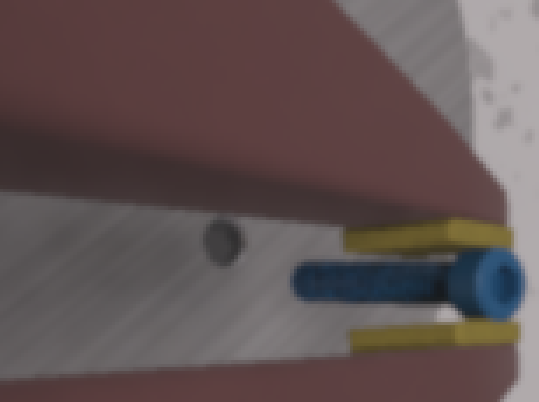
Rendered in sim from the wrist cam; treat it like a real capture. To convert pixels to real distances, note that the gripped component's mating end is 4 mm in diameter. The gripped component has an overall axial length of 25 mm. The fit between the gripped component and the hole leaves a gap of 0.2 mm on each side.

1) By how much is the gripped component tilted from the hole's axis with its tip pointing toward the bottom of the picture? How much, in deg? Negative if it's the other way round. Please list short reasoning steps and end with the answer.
Tip at (305, 281)
20 mm back along its center line: (458, 283)
If it were straight, that would be at (458, 262)
The difference has a component of 20.7 px toward the bottom of the picture
At about 11.73 px/mm, that's 20.7 / 11.73 = 1.8 mm
Its back end leans asin(1.8 / 20) = 5° that way, so its tip points toward the top of the picture
Final answer: -5

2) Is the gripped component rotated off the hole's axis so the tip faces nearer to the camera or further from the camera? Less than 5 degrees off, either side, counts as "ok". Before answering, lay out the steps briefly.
If it were straight, the gripped component would be seen about 40° from end-on
It's seen about 40° from end-on
Its back end leans 40 - 40 = 0°
Final answer: ok

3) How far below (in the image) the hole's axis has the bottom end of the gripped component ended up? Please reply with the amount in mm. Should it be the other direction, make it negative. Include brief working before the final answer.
Tip at (305, 281), hole at (226, 242)
Gap along the axis ≈ 6.3 mm
Pushed straight in, it lands at (263, 286)
Its miss has a component of 49.4 px toward the bottom of the picture
Scale that way ≈ 10.45 px/mm
Offset = 49.4 / 10.45 = 4.7 mm
Final answer: 4.7

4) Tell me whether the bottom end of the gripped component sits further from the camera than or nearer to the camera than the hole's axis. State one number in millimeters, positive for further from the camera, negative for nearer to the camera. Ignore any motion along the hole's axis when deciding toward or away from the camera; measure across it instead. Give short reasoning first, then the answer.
Tip at (305, 281), hole at (226, 242)
Gap along the axis ≈ 6.3 mm
Pushed straight in, it lands at (263, 286)
Its miss has a component of 30.8 px further from the camera
Scale that way ≈ 8.35 px/mm
Offset = 30.8 / 8.35 = 3.7 mm
Final answer: 3.7
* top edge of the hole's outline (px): (222, 218)
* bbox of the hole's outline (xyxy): [206, 218, 245, 265]
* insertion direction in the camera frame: [-0.75, 0.07, 0.66]
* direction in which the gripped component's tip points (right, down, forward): [-0.75, -0.02, 0.67]
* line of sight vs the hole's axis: 38 degrees
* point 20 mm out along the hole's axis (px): (368, 219)
